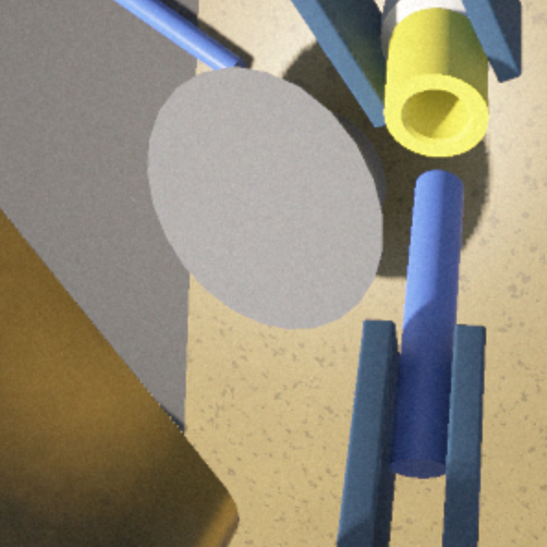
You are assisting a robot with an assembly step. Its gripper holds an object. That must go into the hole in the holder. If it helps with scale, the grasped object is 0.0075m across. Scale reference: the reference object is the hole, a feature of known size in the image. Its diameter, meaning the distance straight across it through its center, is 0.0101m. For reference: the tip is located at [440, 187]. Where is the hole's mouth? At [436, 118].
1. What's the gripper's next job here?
Tilt the object's tail end 2° right, pivoting on its tip. Move the object 2.7 mm toward the camera. Then push it straight in.
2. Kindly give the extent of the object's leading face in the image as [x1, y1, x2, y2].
[416, 170, 464, 204]
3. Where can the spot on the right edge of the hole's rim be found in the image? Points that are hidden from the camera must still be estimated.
[468, 120]
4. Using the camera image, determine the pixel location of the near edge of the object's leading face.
[440, 170]
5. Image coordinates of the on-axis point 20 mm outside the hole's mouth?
[433, 218]
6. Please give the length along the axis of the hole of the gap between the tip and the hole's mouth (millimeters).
11.7 mm
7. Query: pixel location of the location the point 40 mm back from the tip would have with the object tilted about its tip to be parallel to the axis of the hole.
[433, 423]
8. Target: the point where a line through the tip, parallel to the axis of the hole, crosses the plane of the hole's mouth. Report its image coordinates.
[441, 131]
